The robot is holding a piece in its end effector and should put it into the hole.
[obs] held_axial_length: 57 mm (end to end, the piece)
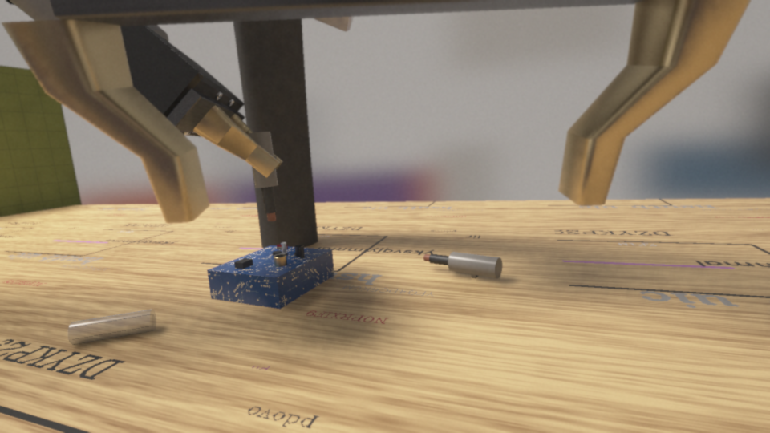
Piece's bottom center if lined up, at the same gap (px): (275, 220)
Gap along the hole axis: 24.2 mm
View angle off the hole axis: 75°
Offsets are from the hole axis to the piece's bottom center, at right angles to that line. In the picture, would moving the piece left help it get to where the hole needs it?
No
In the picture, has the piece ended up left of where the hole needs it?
Yes
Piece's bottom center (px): (272, 220)
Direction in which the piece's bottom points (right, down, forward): [0.10, 0.98, 0.18]
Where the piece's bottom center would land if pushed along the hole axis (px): (276, 256)
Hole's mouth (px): (279, 255)
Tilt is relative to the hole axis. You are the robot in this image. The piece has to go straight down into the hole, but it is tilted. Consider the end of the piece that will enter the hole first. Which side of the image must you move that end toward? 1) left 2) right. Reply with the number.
1
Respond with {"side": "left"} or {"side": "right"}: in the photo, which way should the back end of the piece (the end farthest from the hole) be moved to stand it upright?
{"side": "right"}
